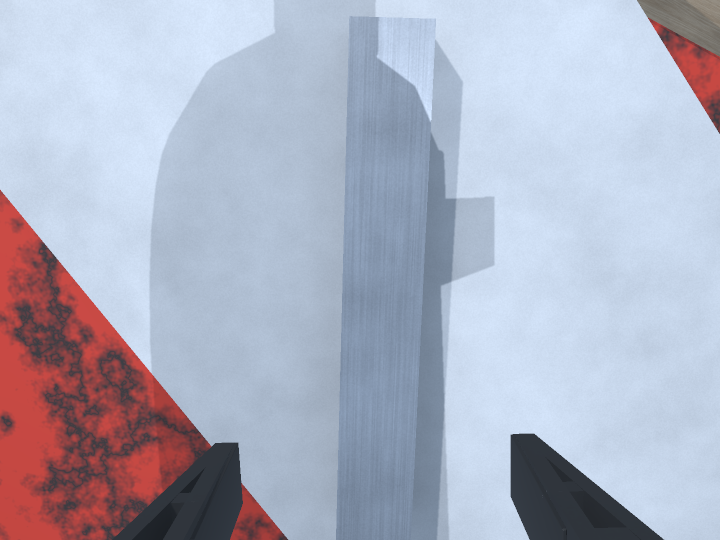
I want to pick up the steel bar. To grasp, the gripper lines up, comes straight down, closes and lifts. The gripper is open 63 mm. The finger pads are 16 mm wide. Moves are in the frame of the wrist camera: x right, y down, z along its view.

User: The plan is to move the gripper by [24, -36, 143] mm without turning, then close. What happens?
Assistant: A finger hits the steel bar on the way in.
